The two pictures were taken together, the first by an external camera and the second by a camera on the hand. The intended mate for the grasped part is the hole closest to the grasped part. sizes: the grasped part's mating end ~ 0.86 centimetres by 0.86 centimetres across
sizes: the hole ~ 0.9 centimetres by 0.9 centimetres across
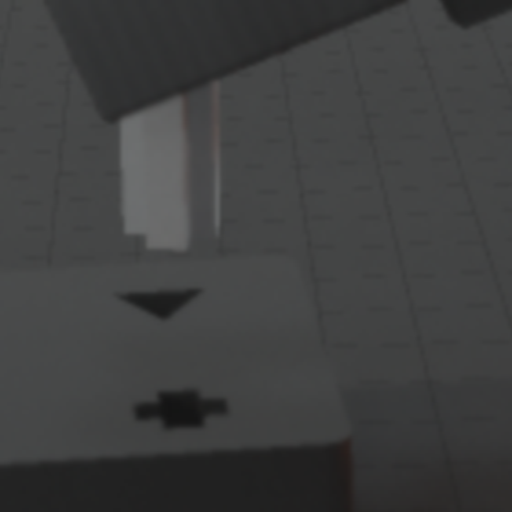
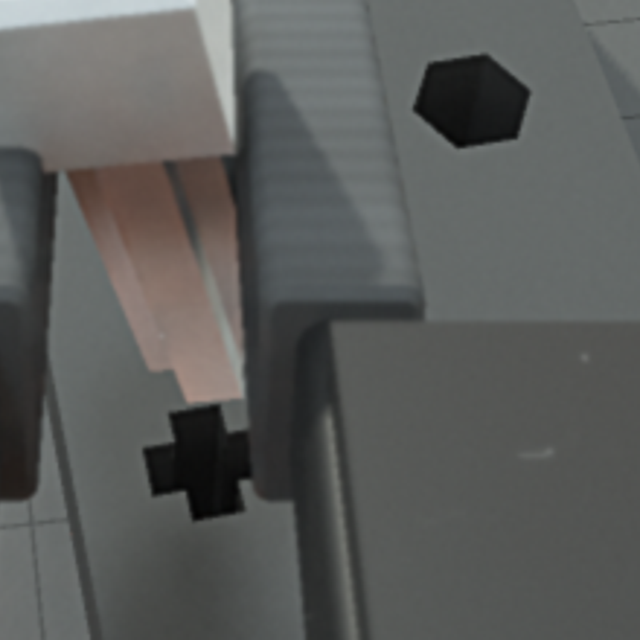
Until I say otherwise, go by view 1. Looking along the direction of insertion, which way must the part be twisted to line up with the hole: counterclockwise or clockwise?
counterclockwise

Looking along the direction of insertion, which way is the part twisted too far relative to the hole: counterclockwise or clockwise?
clockwise

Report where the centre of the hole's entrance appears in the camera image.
(181, 409)

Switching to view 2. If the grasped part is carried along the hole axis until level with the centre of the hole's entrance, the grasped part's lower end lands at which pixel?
(206, 460)

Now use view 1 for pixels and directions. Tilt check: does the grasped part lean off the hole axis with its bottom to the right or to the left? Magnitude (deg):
left, 1 degree

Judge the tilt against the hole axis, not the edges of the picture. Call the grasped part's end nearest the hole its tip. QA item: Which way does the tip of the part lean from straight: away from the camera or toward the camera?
The tip leans 11° away from the camera.

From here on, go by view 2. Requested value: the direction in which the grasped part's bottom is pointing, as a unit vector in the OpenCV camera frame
[0.18, 0.51, 0.84]

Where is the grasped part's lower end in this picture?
(213, 340)

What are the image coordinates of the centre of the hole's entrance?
(206, 461)

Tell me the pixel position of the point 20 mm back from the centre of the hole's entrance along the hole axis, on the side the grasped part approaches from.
(214, 331)

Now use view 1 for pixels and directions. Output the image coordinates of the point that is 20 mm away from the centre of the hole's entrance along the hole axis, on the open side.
(172, 210)

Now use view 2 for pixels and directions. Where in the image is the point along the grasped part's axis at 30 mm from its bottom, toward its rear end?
(127, 94)

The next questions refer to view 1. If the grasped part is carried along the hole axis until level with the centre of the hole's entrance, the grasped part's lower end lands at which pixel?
(180, 409)

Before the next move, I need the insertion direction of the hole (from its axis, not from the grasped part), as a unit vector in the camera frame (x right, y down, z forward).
[0.05, 0.95, 0.32]

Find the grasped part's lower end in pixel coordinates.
(172, 225)

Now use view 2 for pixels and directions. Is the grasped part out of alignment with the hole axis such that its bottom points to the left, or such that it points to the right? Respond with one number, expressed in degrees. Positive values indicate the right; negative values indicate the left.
10

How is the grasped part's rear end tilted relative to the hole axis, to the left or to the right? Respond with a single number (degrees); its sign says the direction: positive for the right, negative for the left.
-10

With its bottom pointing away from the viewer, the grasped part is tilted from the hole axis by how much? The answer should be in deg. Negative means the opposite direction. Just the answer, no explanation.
3

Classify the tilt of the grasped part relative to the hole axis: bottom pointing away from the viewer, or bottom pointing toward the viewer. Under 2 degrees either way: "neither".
away
